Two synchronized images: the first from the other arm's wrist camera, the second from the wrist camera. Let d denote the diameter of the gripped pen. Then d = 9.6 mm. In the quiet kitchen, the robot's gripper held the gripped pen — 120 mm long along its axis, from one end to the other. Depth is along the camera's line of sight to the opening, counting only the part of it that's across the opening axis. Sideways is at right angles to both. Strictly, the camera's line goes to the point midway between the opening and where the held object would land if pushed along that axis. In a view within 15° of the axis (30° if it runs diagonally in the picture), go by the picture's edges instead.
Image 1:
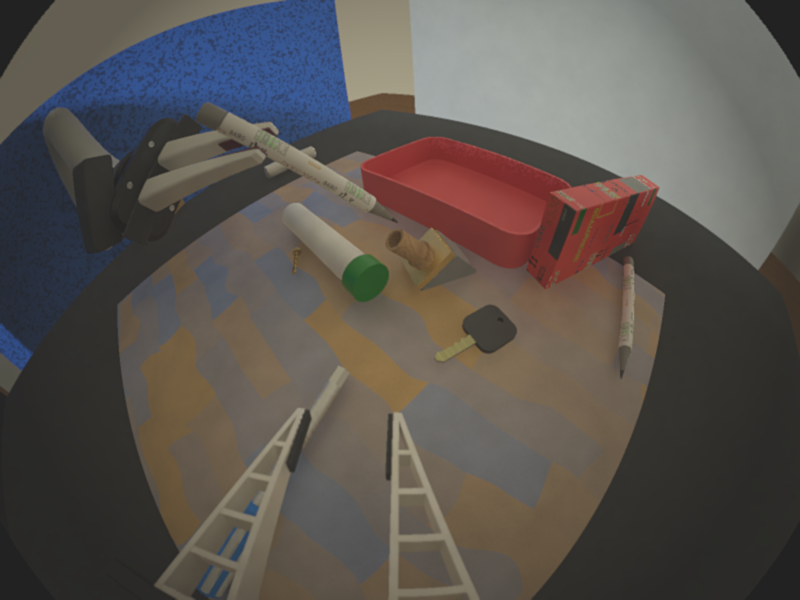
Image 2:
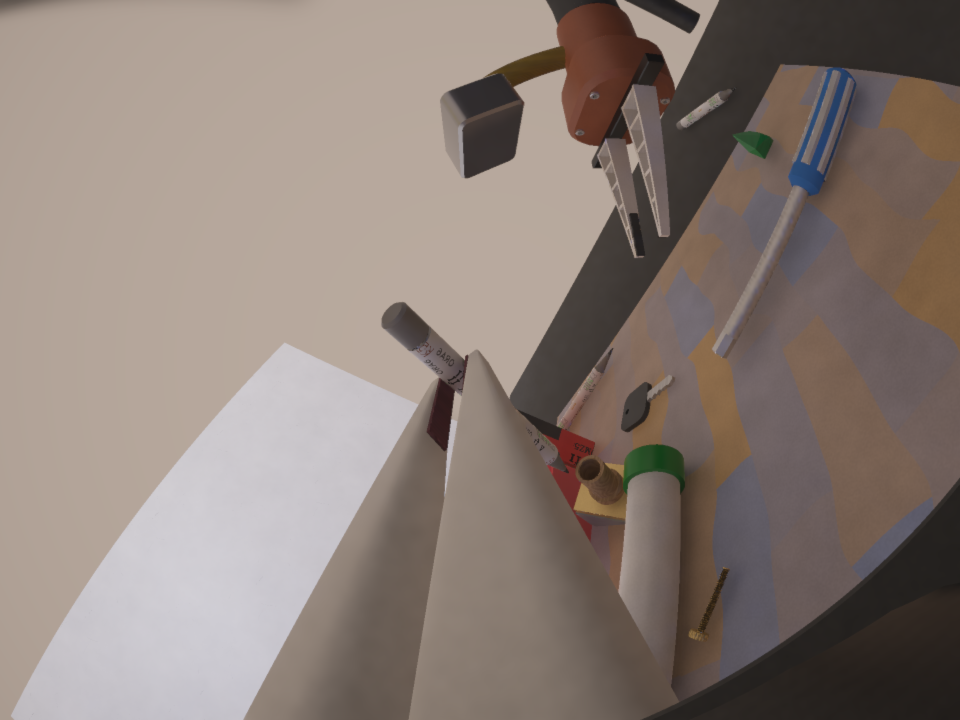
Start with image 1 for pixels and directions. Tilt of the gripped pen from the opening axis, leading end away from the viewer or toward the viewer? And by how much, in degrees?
0°
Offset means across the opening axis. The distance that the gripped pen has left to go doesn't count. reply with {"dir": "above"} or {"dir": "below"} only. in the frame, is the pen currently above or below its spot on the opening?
{"dir": "above"}
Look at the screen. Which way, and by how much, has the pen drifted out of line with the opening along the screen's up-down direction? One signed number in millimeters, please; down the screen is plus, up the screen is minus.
-9.4 mm
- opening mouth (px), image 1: (394, 239)
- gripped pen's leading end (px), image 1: (397, 222)
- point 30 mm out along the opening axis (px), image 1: (355, 216)
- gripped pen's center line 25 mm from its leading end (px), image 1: (365, 202)
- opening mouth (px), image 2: (589, 469)
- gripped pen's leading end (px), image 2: (568, 472)
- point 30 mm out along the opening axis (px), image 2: (563, 443)
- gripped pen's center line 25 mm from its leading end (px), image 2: (545, 452)
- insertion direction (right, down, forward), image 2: [0.55, 0.55, 0.63]
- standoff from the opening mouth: 3.5 mm
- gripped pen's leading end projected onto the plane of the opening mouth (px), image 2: (571, 475)
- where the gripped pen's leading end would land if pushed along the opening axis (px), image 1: (401, 224)
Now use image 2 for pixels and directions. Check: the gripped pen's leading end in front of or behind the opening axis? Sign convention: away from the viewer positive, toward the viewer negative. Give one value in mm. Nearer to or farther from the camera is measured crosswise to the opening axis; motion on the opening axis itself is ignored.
5.3
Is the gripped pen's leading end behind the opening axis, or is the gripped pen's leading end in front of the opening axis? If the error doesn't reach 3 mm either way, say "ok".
behind
